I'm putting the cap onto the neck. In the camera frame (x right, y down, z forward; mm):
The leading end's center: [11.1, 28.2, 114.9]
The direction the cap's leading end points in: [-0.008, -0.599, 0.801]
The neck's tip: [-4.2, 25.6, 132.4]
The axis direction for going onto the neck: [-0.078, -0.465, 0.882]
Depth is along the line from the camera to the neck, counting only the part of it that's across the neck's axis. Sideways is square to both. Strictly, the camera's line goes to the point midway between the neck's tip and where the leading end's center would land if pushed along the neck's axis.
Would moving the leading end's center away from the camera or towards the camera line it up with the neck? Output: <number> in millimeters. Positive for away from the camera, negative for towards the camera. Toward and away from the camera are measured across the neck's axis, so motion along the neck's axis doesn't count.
4.0
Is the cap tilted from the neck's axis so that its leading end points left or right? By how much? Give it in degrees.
5° right
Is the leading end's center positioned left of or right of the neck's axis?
Right
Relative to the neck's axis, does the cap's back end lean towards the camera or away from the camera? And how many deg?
8° away
